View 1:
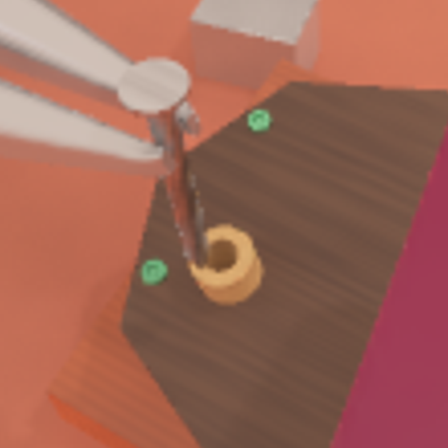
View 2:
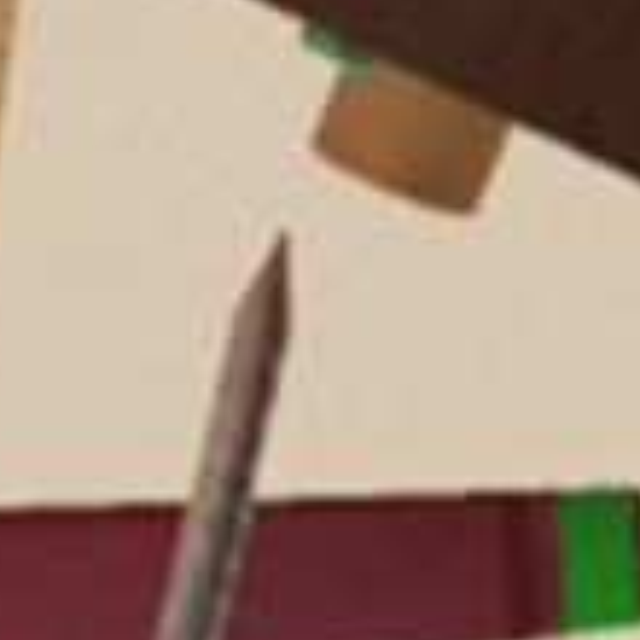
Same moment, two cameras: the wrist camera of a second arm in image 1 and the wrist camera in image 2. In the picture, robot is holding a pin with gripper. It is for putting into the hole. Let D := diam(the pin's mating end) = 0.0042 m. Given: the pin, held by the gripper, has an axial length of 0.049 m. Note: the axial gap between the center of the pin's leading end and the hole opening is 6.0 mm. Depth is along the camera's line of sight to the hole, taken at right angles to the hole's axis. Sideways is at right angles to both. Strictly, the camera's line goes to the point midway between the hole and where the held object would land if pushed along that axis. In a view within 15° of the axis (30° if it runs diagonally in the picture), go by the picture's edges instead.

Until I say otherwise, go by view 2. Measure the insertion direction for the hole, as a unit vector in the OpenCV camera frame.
[0.39, -0.89, -0.25]
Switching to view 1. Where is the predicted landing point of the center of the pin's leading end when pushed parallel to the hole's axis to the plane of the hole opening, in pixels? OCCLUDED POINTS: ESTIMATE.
[210, 281]
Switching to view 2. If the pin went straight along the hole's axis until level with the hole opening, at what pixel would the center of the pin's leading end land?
[319, 149]
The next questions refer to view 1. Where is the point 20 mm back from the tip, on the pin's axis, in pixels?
[186, 206]
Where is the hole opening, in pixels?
[220, 255]
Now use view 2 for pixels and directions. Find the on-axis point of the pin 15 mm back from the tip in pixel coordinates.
[235, 439]
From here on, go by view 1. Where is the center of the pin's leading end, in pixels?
[202, 269]
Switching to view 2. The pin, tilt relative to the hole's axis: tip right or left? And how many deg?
Left, 9°
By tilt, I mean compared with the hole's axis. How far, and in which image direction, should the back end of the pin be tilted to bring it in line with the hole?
9° to the left
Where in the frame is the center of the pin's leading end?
[285, 231]
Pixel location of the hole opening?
[391, 182]
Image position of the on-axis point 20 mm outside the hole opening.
[279, 449]
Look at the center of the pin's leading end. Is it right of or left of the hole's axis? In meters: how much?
Left, 0.005 m
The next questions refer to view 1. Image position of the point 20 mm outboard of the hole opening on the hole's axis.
[196, 207]
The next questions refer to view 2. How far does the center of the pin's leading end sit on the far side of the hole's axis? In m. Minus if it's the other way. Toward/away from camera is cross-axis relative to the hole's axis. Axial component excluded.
+0.001
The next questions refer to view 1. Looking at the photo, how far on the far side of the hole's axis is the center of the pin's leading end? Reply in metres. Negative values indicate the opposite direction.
-0.004
